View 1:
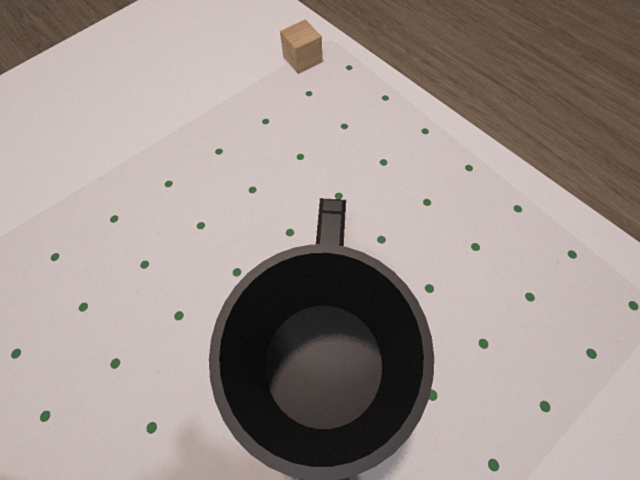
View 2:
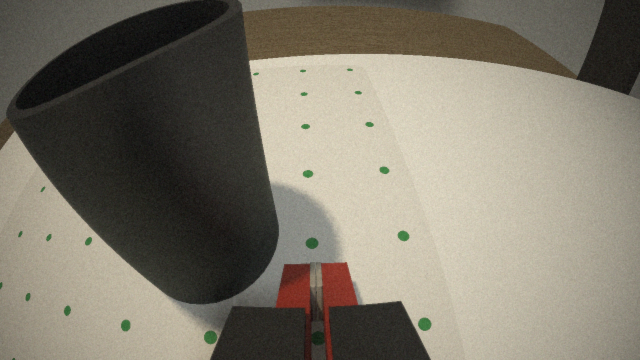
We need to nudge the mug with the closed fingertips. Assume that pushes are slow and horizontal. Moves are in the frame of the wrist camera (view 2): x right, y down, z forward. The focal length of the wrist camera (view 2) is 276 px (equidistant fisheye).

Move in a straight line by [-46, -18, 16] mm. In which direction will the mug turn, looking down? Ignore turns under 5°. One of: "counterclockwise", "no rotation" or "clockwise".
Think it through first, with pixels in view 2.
The push goes from [316, 278] to [218, 227].
In view 2, it goes mostly left.
The center of mass is at [166, 166]. Projected to the push's height, it's at [193, 215].
The push's line passes through the center of mass.
Pushing left, through the center of mass, slides it with almost no turn.
Answer: no rotation

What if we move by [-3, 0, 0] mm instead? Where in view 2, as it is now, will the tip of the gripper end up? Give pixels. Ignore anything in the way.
[307, 278]

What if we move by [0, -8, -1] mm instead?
[315, 261]
